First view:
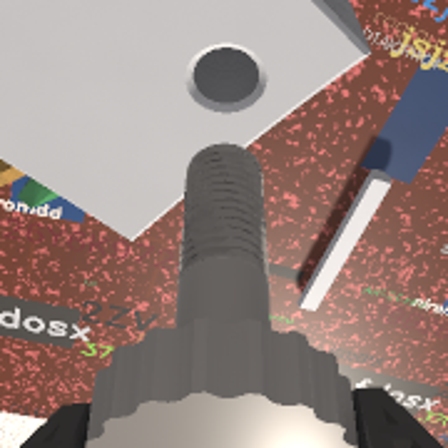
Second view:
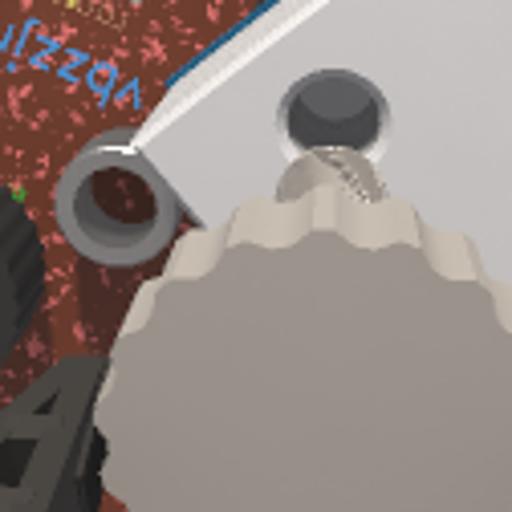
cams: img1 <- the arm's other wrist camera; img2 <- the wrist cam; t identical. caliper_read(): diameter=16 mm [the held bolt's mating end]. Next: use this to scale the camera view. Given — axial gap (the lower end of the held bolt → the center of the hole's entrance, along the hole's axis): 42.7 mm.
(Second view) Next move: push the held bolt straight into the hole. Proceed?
Yes. It's lined up and straight, so push it straight in.
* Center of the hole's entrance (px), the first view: x=226, y=79
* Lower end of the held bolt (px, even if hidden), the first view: x=224, y=172
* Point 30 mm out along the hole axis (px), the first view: x=226, y=140
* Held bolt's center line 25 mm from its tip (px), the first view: x=223, y=253
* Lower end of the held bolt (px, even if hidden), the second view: x=332, y=197
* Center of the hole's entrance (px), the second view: x=333, y=125
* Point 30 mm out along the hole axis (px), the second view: x=331, y=171
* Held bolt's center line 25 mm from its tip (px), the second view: x=329, y=260
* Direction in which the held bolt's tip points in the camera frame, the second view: [0.01, -0.48, 0.87]
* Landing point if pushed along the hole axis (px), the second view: x=335, y=125
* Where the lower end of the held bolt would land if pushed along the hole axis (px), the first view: x=225, y=79
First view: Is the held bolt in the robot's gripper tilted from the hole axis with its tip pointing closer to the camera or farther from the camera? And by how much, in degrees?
0°
